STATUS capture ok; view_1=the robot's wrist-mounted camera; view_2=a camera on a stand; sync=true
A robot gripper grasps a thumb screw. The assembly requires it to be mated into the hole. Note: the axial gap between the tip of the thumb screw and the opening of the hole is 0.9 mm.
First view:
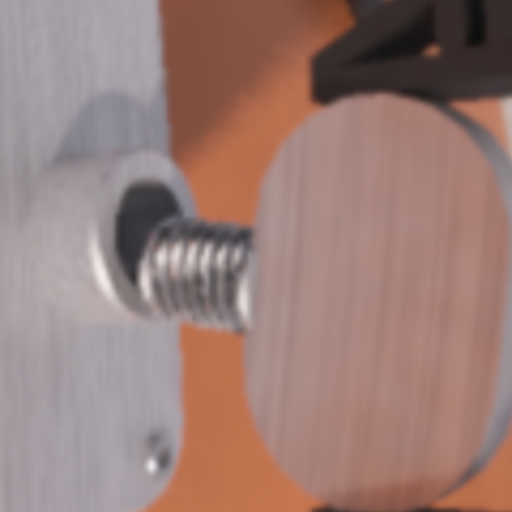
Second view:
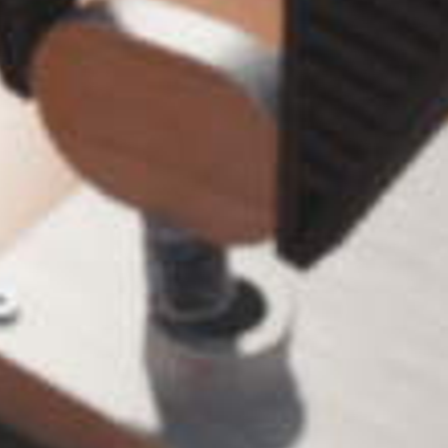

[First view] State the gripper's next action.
Swing the thumb screw's back end 9.0 degrees up in the image, pivoting on its tip. Move the thumb screw 3.0 mm up in the image and 1.6 mm towards the camera. Then guide it straight in.
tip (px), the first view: [170, 266]
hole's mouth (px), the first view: [151, 234]
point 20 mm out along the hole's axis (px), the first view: [335, 226]
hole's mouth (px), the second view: [220, 304]
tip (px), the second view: [189, 293]
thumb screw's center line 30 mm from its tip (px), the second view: [171, 68]
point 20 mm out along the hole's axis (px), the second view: [234, 167]
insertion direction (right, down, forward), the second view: [-0.02, 0.75, 0.66]
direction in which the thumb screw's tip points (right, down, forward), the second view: [0.11, 0.80, 0.59]
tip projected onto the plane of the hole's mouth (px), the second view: [189, 299]
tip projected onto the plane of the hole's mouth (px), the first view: [162, 267]
